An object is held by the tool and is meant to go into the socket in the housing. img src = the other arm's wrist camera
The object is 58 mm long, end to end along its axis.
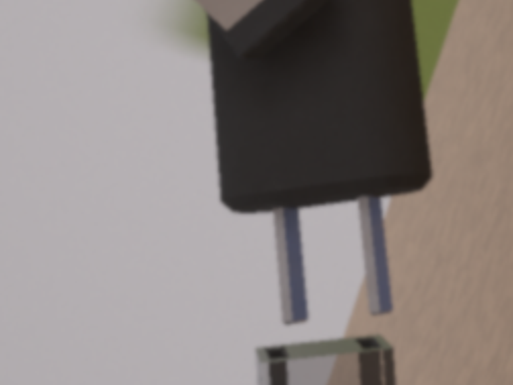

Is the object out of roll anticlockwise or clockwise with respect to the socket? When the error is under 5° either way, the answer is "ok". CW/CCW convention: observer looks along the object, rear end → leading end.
clockwise
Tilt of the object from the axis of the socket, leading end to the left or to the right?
right
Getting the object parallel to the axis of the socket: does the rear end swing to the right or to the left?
right
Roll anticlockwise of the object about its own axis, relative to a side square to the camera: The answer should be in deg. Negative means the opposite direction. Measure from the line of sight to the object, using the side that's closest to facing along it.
-19
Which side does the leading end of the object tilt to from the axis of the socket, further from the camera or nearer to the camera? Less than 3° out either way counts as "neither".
nearer
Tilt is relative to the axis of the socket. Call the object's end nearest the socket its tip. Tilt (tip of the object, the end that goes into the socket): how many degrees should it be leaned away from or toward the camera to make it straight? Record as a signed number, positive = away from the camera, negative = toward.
10°
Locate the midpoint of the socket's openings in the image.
[323, 347]
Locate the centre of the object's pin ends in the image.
[338, 319]
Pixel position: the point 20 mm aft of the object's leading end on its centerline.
[324, 175]
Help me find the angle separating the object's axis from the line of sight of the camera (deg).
89
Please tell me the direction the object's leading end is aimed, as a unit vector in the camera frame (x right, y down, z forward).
[0.11, 0.97, -0.24]
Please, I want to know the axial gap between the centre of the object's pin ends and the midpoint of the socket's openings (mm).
3.4
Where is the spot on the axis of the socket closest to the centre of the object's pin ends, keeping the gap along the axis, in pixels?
[321, 322]
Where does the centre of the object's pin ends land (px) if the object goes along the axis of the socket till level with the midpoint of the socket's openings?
[339, 344]
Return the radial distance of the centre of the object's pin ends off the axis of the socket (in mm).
2.8
